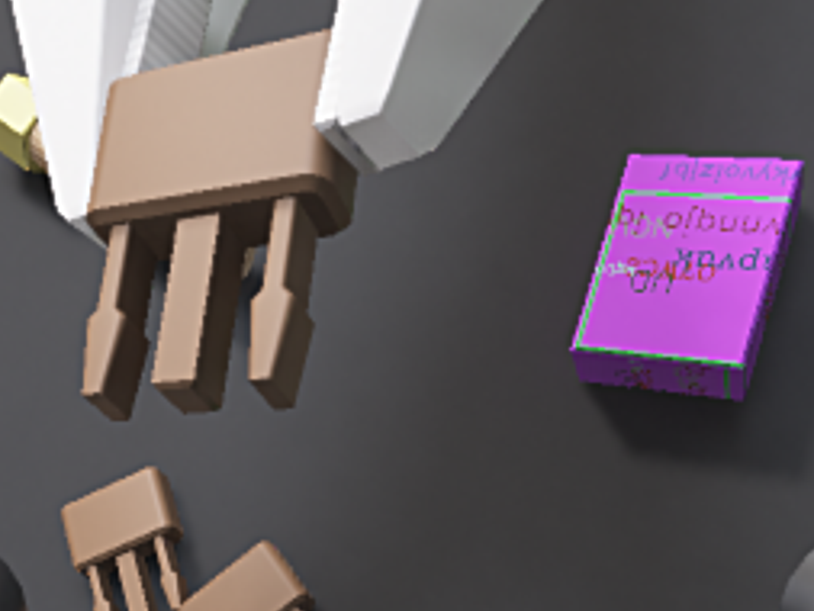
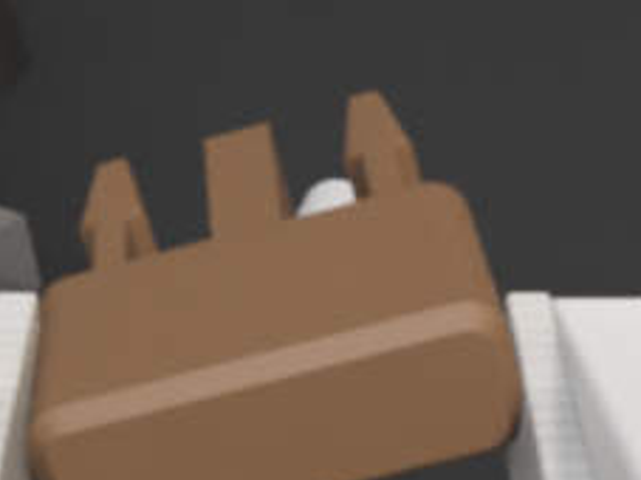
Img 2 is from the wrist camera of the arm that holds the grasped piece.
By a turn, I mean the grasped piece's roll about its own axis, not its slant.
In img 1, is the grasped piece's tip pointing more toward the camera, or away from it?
toward
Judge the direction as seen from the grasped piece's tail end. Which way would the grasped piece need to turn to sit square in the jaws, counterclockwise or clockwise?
clockwise
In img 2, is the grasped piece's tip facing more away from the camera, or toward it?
away
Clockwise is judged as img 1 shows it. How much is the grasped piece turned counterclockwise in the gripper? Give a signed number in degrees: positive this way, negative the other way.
-15
